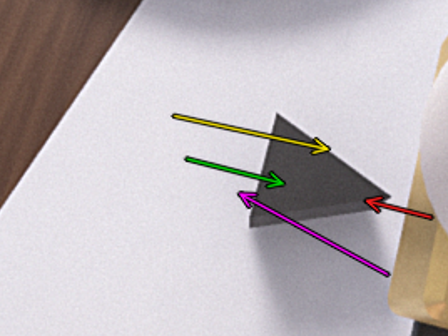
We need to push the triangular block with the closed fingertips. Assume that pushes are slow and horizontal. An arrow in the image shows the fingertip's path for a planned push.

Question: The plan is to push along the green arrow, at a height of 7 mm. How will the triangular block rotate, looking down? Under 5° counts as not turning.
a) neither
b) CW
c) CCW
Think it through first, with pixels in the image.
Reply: The push goes from (187, 159) to (282, 183).
In the image, it goes mostly right.
The center of mass is at (302, 183). Projected to the push's height, it's at (300, 187).
The push's line passes through the center of mass.
Pushing right, through the center of mass, slides it with almost no turn.
Answer: a
